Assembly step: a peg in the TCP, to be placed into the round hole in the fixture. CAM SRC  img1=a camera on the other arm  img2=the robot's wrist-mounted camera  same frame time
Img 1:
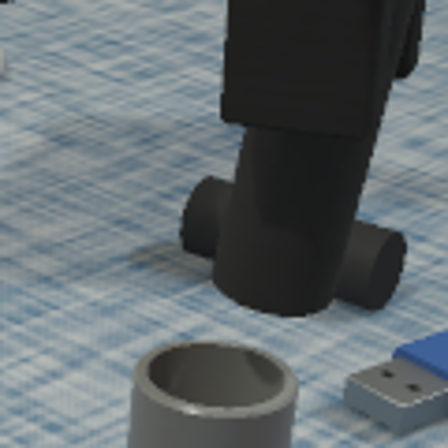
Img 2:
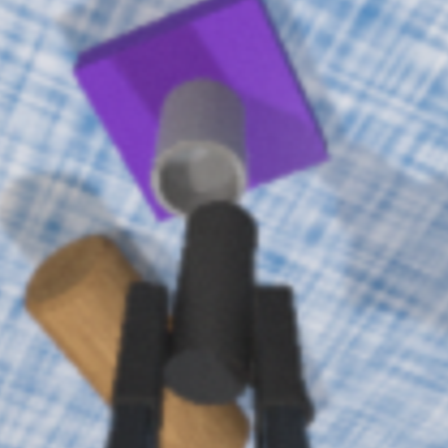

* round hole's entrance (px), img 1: [216, 374]
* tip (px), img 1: [272, 284]
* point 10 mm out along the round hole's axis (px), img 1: [225, 293]
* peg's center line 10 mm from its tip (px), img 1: [292, 204]
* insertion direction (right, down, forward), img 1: [-0.04, 0.83, 0.56]
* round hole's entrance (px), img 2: [198, 182]
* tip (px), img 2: [221, 229]
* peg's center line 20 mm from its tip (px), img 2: [213, 304]
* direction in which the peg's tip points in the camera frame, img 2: [0.08, -0.60, 0.79]
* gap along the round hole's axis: 10 mm
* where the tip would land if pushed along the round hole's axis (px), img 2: [222, 201]
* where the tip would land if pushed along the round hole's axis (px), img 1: [261, 364]
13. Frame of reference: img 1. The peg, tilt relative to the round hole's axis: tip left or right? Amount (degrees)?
6.2 deg left
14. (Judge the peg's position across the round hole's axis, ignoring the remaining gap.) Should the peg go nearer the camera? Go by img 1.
Yes
